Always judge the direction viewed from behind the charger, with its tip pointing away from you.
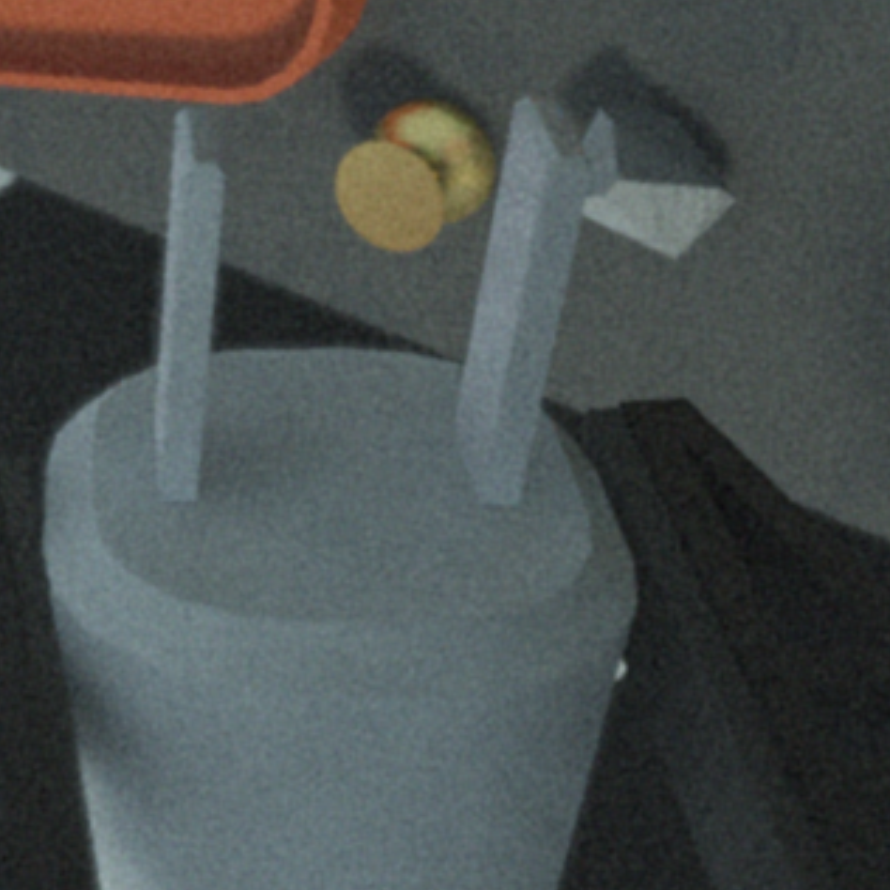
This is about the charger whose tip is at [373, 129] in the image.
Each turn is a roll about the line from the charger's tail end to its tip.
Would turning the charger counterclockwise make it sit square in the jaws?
No
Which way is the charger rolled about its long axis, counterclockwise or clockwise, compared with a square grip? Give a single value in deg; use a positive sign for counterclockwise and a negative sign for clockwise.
+9
